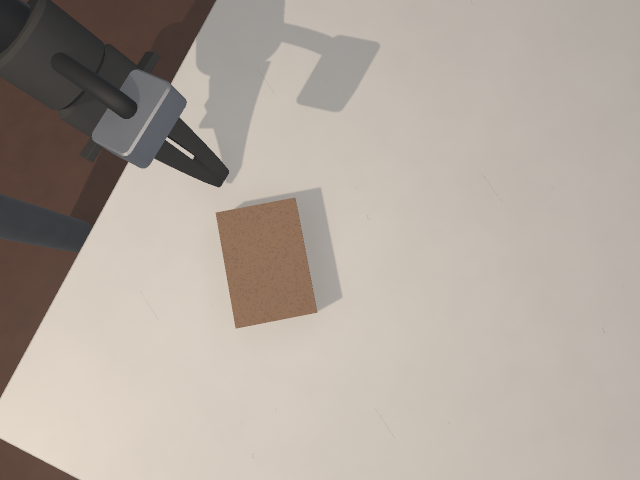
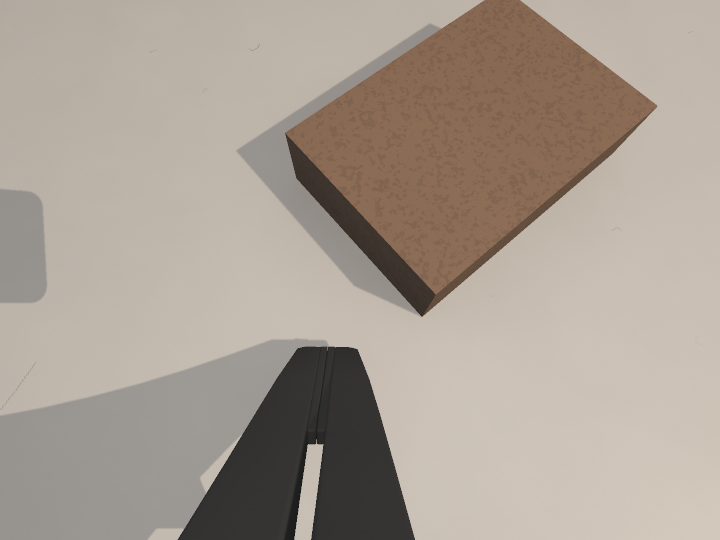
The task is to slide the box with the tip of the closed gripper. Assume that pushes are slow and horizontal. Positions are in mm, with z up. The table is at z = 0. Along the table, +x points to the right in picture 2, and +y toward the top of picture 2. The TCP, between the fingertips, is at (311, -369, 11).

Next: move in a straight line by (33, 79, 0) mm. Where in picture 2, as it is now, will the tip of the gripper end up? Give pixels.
(416, 152)

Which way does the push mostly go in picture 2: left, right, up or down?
up

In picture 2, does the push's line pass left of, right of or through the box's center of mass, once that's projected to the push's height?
Left of it

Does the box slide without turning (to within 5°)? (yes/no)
no
